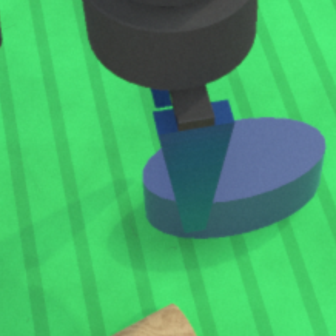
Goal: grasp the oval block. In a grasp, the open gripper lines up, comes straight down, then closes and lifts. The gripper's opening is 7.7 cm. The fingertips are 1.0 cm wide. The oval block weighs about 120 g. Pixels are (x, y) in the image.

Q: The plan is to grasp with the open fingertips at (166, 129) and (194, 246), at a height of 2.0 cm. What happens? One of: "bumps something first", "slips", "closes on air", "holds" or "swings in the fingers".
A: holds
